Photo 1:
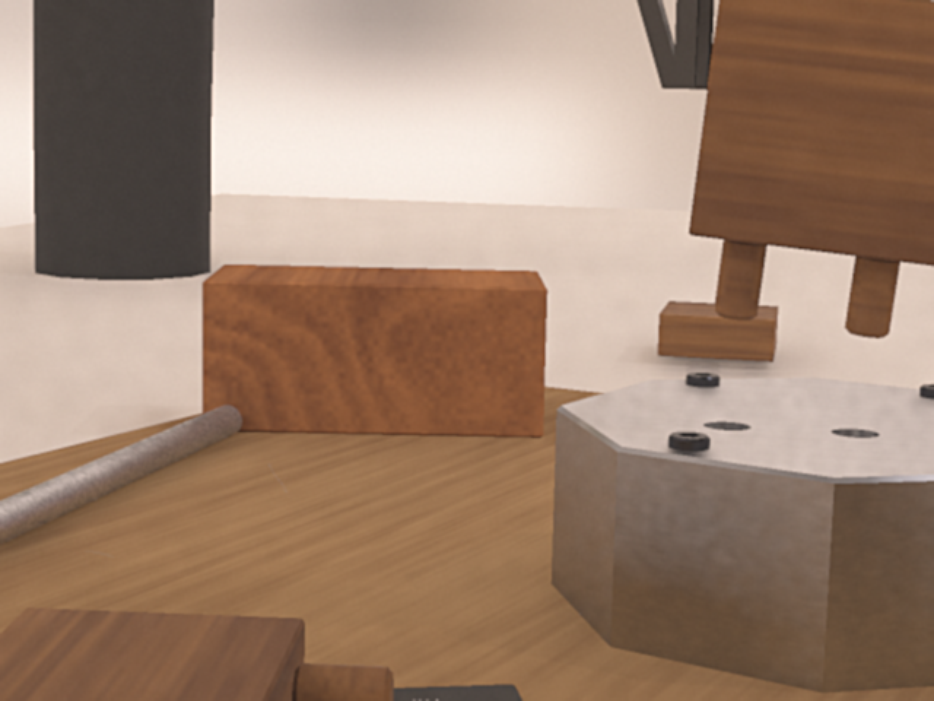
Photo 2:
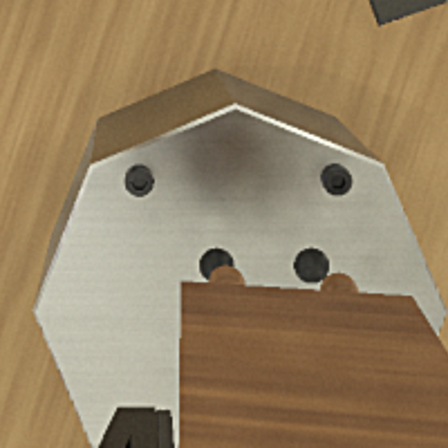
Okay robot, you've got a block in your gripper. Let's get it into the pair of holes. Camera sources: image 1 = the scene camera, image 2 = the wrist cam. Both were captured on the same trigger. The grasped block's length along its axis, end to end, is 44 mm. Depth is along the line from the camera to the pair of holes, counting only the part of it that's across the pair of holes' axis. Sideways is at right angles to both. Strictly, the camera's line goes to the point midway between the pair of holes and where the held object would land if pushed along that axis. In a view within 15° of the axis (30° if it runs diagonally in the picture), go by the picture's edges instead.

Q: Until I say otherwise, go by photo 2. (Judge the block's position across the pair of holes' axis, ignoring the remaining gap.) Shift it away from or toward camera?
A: Away
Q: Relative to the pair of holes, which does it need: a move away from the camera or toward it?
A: away
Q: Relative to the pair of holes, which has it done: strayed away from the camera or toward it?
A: toward
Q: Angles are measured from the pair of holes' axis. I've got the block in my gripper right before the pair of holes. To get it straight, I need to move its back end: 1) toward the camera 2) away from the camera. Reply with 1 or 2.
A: 2
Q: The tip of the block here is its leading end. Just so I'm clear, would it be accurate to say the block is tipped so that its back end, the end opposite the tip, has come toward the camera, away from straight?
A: Yes
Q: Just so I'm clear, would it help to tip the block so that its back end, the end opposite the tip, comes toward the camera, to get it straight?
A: No
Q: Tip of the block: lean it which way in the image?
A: Left
